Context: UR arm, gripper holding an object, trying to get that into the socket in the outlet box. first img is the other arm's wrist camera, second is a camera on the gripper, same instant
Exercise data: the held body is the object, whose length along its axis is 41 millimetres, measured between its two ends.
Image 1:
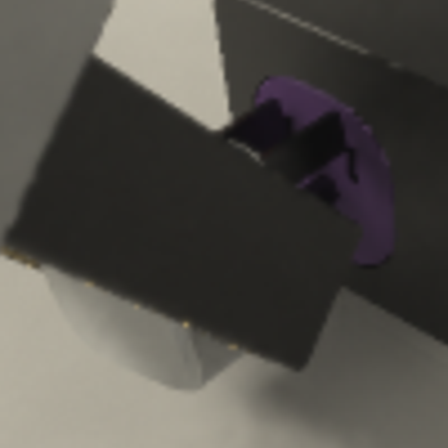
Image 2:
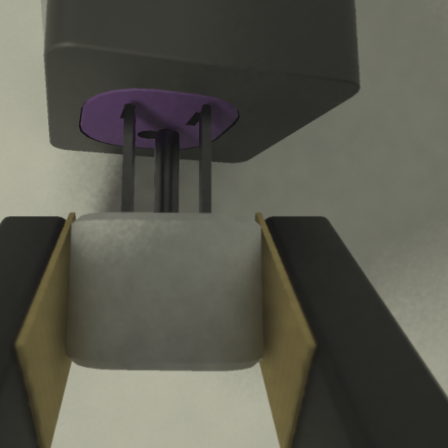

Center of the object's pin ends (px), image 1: [320, 152]
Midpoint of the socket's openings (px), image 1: [323, 175]
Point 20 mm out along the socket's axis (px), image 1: [227, 240]
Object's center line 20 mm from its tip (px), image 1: [222, 218]
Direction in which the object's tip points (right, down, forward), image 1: [0.60, -0.54, 0.59]
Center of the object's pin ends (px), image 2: [167, 121]
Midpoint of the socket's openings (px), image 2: [156, 125]
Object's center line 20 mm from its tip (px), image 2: [166, 230]
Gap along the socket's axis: 1.0 mm
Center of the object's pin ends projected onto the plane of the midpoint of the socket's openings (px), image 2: [167, 115]
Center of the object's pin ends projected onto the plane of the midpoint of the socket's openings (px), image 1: [325, 149]
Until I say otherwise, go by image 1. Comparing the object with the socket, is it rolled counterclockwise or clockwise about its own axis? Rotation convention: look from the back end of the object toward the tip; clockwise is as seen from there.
Counterclockwise
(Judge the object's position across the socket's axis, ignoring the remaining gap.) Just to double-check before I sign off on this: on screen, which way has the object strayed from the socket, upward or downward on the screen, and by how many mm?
Upward, 3.0 mm
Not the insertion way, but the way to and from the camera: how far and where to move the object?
4.5 mm farther from the camera
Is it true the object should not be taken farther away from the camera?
No
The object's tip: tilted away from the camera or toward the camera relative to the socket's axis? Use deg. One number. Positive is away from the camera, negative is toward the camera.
0
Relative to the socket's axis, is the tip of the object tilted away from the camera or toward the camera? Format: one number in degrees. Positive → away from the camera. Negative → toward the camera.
0
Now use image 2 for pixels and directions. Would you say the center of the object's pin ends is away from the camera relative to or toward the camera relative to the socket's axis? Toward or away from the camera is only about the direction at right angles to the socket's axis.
Toward
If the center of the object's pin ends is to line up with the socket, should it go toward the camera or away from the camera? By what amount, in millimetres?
5.0 mm away
